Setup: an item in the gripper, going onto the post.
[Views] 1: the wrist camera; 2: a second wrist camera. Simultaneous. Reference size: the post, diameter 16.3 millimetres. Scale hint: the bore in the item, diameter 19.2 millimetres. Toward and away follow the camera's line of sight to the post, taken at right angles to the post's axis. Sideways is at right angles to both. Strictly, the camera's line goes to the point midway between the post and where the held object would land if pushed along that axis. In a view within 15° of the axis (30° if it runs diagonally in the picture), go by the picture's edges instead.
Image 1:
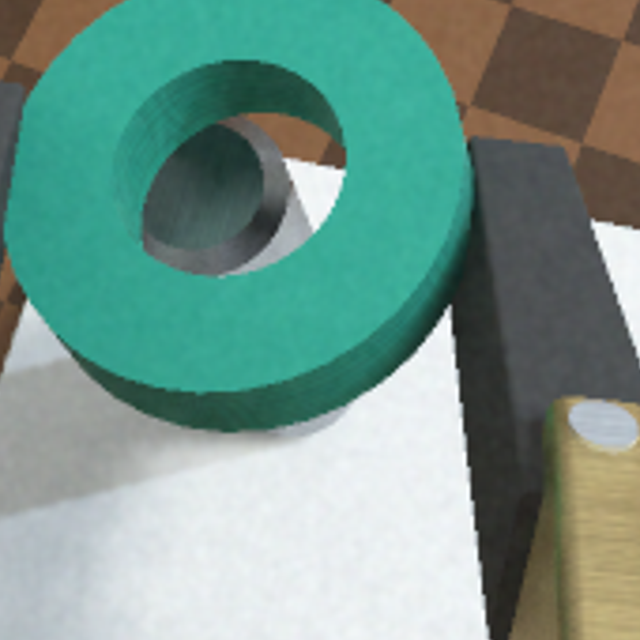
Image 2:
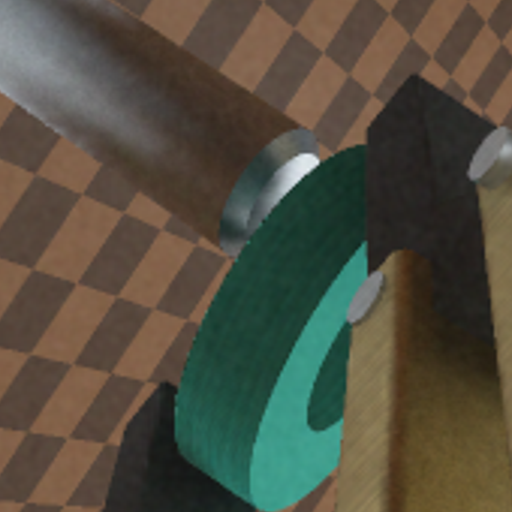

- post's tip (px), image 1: (196, 184)
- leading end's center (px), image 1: (251, 214)
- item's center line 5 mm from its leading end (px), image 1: (239, 188)
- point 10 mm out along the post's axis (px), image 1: (174, 142)
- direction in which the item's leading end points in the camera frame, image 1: [0.20, 0.53, 0.82]
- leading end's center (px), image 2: (287, 304)
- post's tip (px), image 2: (283, 202)
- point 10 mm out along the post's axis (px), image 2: (354, 250)
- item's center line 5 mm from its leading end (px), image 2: (326, 328)
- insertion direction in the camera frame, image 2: [-0.76, -0.49, 0.43]
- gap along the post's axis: 8.4 mm
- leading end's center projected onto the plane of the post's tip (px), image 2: (229, 262)
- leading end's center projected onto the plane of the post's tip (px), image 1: (267, 247)

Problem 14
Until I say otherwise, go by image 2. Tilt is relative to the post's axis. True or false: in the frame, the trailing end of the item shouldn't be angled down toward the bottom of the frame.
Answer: False

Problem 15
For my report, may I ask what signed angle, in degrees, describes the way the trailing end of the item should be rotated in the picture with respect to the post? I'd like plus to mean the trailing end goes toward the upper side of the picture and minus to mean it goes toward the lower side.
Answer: -4.2°

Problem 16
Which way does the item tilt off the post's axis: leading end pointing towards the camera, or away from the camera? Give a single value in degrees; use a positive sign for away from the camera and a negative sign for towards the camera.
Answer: -3.3

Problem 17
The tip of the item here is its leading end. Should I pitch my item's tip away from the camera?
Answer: Yes.

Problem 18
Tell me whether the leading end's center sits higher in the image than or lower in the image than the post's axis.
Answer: lower

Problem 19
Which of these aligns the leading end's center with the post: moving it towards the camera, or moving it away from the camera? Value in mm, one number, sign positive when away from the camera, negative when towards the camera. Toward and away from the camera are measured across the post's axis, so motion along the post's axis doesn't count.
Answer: 2.5

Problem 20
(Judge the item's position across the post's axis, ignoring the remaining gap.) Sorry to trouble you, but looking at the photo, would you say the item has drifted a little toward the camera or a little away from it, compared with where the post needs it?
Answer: toward
